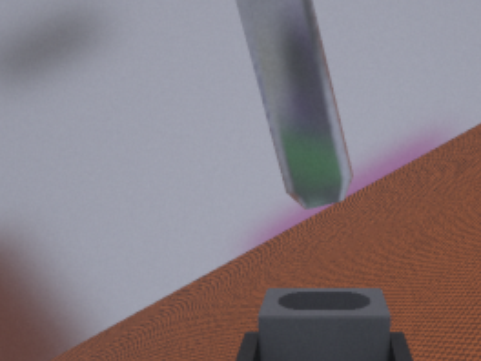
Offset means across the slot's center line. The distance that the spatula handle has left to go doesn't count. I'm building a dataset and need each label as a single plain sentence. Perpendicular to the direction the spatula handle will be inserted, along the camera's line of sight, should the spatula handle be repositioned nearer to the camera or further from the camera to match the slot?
It should be repositioned further from the camera.
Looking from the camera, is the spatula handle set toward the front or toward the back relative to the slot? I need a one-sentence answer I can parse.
It is set toward the front.
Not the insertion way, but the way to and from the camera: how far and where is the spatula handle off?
7 mm too close to the camera
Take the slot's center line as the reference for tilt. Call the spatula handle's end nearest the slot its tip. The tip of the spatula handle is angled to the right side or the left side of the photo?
It is angled to the right side.
